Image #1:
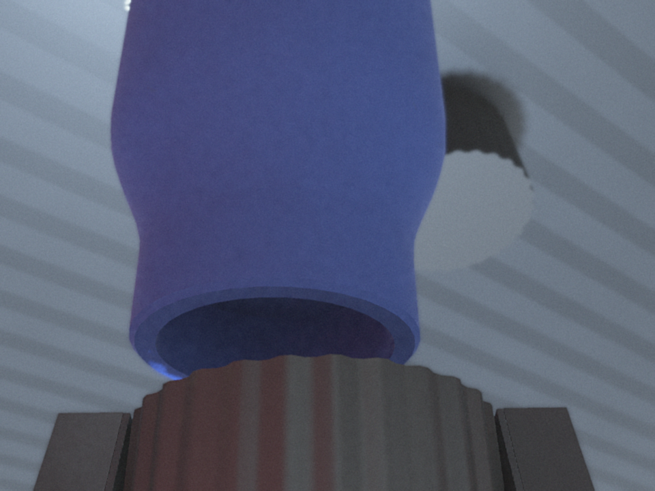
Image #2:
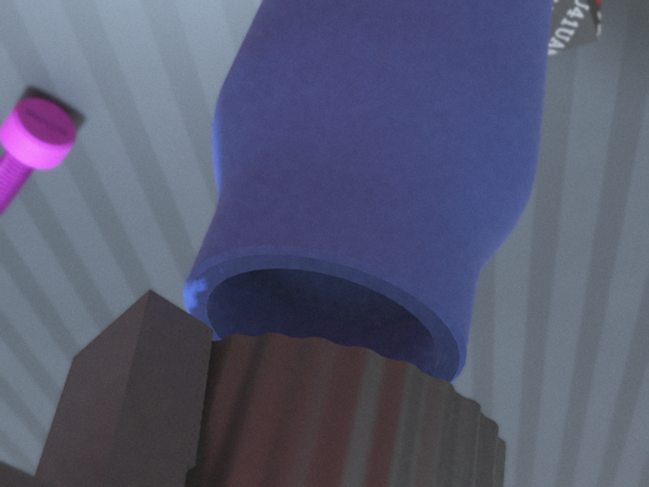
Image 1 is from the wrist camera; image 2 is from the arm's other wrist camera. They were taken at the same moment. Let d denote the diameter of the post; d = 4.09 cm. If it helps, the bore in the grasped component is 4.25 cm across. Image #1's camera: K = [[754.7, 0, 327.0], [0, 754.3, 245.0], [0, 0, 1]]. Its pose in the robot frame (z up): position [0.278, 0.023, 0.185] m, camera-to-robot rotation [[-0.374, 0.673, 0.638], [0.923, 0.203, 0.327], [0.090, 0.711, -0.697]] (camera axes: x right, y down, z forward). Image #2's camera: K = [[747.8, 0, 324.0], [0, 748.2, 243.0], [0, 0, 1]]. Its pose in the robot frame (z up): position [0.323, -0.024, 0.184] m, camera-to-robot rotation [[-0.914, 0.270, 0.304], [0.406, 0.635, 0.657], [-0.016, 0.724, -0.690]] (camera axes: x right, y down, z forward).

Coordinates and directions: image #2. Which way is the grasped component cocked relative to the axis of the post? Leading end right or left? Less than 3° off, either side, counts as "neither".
neither

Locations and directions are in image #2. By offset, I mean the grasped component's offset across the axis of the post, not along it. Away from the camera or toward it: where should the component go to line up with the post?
Toward it

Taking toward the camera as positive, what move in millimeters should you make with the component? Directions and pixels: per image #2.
3.4 mm

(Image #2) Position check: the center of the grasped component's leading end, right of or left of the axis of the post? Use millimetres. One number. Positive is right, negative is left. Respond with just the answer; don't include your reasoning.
4.1

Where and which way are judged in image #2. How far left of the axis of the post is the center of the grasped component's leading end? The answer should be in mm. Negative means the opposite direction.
-4.1

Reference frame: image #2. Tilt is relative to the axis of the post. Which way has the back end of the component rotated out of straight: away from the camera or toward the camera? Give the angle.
Toward the camera, 1.7°

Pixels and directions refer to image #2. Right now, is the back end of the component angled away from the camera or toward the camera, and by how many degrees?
Toward the camera, 1.7 degrees
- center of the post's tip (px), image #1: (276, 350)
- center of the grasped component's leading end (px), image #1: (314, 429)
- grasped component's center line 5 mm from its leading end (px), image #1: (314, 466)
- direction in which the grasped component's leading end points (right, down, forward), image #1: [-0.02, -0.84, 0.54]
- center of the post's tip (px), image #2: (320, 339)
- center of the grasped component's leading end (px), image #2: (327, 429)
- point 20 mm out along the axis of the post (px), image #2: (282, 475)
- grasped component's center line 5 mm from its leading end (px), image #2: (319, 464)
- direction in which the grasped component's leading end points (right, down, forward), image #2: [0.21, -0.77, 0.60]
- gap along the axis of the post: 11.2 mm
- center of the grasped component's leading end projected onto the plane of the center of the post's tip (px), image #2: (344, 357)
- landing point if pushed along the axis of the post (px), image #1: (313, 351)

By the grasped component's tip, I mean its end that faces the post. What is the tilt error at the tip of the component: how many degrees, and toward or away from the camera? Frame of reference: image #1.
2.2° away from the camera

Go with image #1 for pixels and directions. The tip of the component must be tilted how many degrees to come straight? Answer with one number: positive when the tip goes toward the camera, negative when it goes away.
+2.2°
